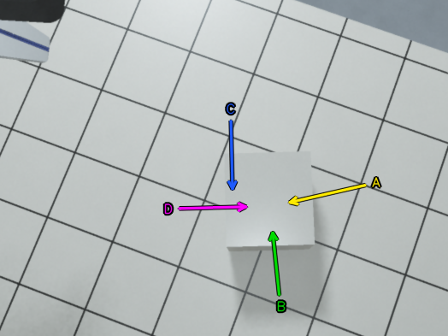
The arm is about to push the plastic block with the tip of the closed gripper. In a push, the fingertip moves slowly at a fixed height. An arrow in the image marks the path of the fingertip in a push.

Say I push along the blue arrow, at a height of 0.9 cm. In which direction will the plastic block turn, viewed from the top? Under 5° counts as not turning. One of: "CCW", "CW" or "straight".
CCW
